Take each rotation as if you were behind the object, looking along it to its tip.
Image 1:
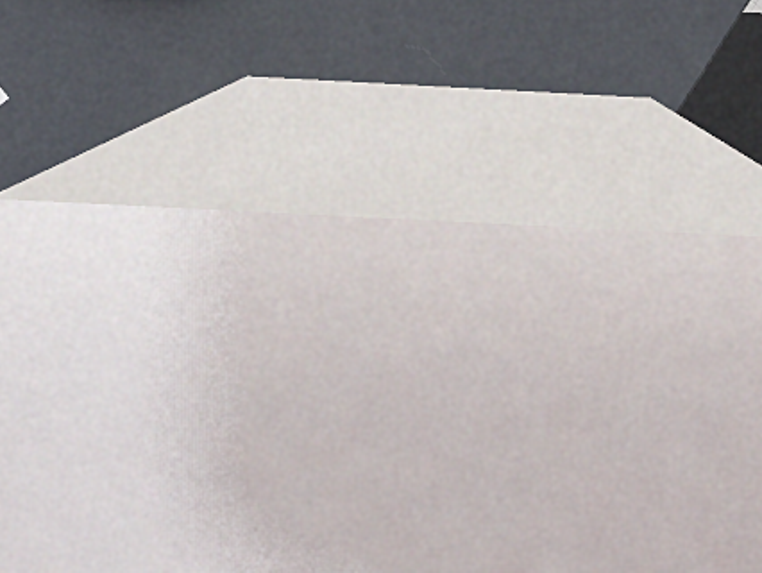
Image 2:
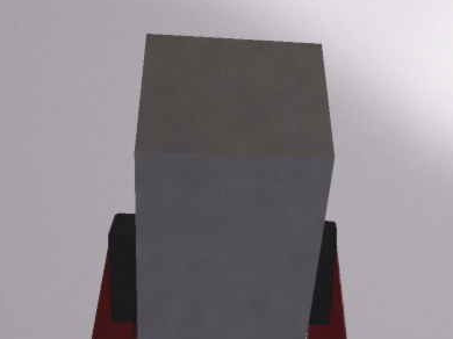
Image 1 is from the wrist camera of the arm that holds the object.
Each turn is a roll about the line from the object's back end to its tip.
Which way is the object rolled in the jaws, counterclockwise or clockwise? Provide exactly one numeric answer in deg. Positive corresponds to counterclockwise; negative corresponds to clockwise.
-4
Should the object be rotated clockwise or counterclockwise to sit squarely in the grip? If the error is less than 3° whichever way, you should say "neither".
Counterclockwise
